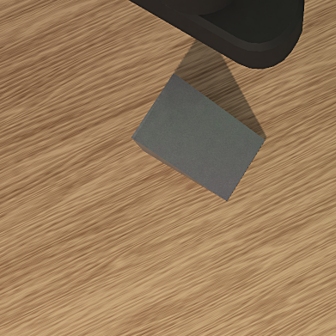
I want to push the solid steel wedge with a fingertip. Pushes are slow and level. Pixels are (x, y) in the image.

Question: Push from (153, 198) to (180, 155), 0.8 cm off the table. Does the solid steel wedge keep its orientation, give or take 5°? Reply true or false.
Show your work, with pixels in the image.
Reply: In the image, it goes mostly up.
The center of mass is at (189, 133).
The push's line passes through the center of mass.
Pushing up, through the center of mass, slides it with almost no turn.
Answer: true
